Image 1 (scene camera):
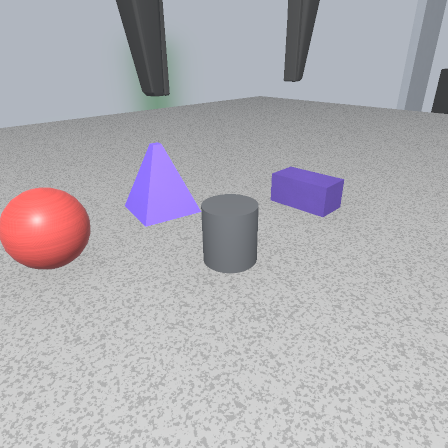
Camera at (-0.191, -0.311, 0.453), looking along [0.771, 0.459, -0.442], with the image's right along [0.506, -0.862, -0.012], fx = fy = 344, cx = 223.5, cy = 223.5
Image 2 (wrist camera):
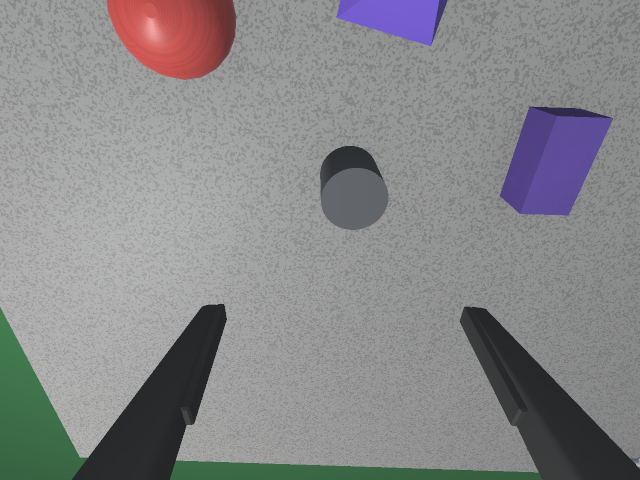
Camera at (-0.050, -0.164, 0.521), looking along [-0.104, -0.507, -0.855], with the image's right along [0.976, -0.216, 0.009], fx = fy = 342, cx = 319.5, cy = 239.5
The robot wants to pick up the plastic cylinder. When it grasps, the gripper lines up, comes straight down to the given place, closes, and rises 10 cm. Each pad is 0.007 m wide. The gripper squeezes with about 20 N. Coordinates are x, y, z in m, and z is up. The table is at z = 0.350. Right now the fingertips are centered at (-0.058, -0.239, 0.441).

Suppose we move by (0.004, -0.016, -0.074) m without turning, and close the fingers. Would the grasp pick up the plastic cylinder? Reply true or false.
false

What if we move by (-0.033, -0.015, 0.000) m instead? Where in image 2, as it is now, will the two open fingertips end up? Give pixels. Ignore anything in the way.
(150, 358) and (365, 359)

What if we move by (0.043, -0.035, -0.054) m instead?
(360, 271) and (511, 273)

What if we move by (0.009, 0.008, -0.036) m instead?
(263, 227) and (452, 230)

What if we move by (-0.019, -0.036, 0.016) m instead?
(198, 434) and (421, 434)
